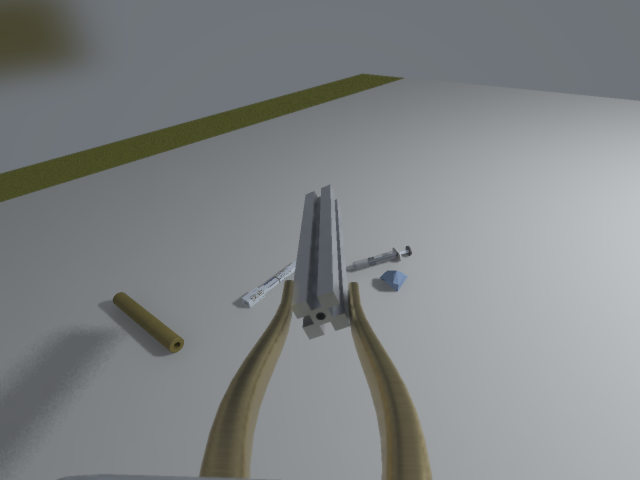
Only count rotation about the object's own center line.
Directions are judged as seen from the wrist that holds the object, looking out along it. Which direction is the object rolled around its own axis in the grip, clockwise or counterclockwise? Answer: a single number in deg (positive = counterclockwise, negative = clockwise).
+25
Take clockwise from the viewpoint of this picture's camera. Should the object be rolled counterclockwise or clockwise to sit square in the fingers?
clockwise
